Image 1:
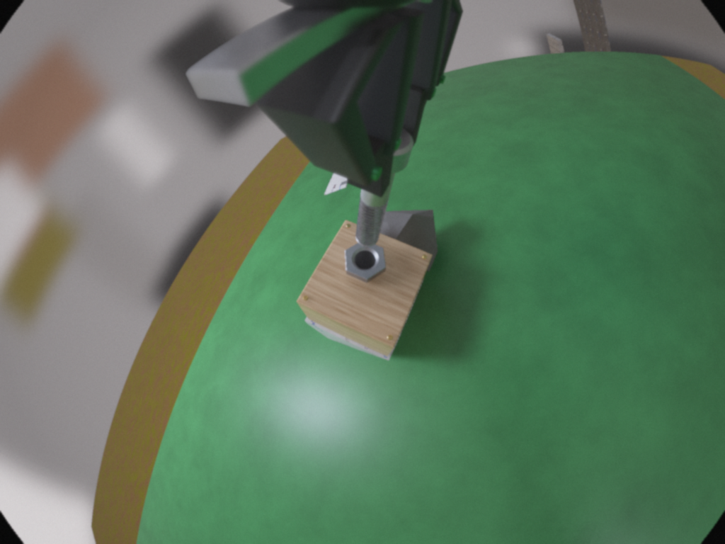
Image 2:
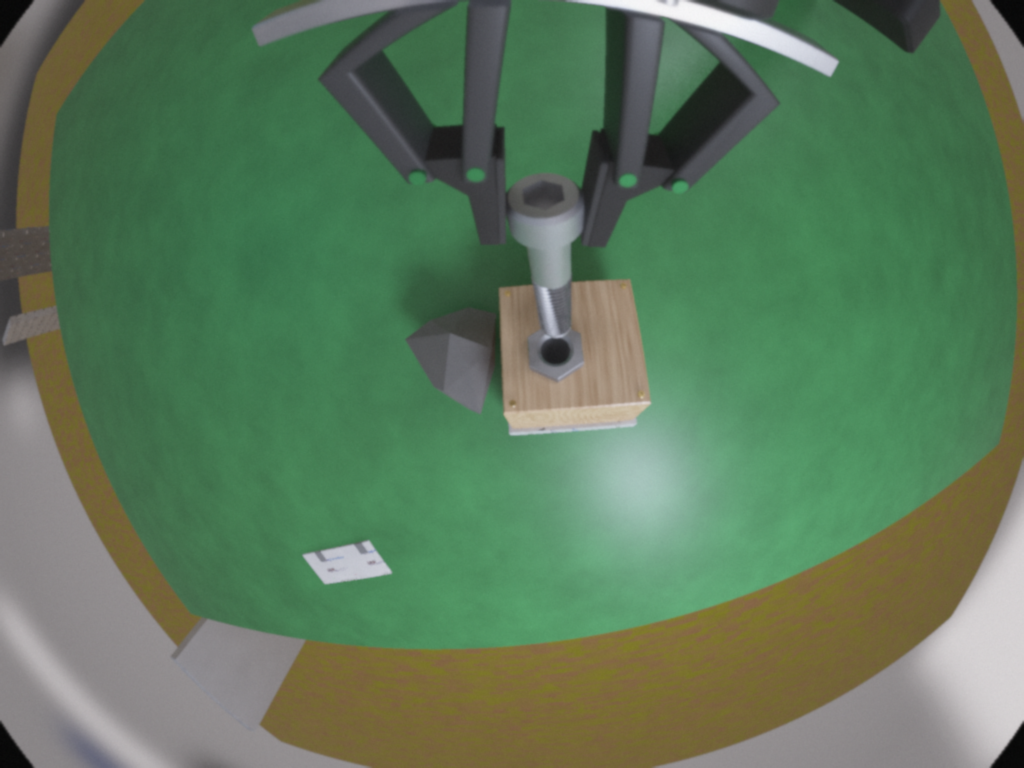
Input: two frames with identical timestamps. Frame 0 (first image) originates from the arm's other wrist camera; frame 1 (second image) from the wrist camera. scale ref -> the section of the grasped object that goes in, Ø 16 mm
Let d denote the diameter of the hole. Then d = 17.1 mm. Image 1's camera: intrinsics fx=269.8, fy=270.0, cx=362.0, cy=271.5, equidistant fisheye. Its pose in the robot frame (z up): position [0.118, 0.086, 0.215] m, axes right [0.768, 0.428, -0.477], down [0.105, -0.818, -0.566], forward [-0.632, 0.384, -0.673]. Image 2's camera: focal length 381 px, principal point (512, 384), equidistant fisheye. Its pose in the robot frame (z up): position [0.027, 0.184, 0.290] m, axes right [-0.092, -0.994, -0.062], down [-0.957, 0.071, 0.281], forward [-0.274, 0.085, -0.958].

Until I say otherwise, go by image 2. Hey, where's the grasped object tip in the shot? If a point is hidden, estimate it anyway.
(555, 324)
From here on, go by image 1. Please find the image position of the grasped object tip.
(367, 237)
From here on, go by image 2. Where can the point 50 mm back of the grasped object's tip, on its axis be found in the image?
(550, 261)
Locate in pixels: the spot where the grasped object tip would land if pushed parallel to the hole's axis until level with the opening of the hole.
(555, 347)
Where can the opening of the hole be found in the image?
(555, 349)
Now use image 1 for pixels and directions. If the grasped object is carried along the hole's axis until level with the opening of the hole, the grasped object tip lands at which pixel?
(366, 259)
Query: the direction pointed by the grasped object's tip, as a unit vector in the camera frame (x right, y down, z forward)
[-0.09, 0.42, 0.90]
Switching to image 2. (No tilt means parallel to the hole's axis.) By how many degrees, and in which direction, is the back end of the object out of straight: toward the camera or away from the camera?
4°, away from the camera
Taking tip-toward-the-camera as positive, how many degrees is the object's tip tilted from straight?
4 degrees
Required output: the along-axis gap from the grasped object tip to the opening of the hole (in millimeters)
31.6 mm
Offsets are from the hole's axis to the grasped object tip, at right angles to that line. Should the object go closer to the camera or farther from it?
Closer
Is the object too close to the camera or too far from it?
Too far
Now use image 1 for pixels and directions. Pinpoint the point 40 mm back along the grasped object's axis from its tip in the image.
(374, 199)
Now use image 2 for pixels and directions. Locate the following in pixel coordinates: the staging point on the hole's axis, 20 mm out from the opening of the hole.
(555, 335)
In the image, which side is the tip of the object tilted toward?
Right
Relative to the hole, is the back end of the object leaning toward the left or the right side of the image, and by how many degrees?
Toward the left side, 3 degrees
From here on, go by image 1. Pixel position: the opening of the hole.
(365, 258)
